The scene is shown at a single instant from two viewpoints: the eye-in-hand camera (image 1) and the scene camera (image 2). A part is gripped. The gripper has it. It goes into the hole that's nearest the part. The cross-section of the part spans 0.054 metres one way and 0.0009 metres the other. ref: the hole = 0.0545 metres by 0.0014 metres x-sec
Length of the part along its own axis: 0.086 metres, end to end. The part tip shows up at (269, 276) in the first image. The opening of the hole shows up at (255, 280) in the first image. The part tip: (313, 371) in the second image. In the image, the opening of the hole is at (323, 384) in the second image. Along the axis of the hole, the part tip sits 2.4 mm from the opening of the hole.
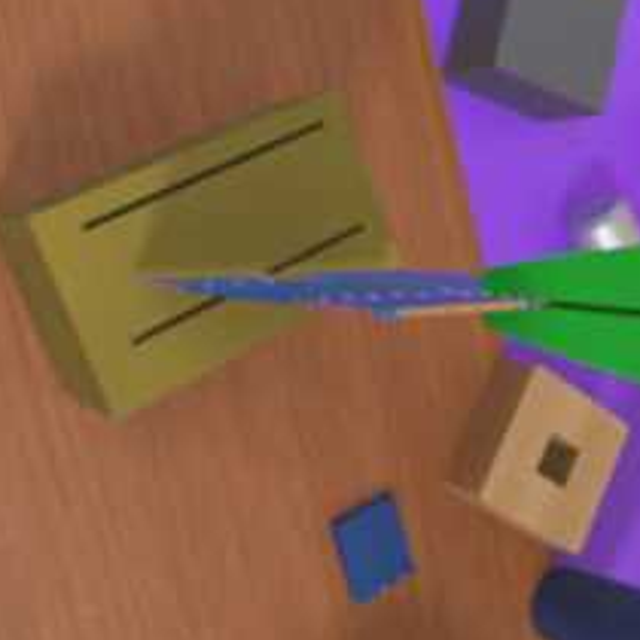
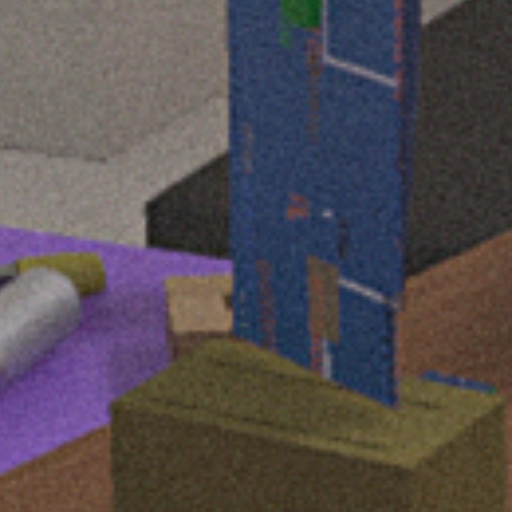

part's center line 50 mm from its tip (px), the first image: (408, 287)
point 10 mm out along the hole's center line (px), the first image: (277, 282)
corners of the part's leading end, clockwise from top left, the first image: (143, 280), (380, 269), (380, 273), (143, 285)
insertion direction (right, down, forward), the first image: [-0.49, 0.04, 0.87]
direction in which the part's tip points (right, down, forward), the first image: [-0.49, 0.04, 0.87]
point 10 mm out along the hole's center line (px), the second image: (322, 338)
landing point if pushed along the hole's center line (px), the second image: (314, 382)
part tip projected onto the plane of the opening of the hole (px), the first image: (264, 276)

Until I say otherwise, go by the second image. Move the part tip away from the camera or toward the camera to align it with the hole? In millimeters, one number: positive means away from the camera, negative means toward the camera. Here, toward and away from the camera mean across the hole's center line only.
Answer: -1

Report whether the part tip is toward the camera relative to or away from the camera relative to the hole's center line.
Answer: away

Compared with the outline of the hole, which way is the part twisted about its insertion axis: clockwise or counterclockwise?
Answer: It's twisted clockwise.

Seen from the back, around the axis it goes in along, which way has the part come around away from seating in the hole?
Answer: Clockwise

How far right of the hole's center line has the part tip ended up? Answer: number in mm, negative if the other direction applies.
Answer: -2

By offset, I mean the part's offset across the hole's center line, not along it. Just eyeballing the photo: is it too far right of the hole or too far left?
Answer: It's too far left.
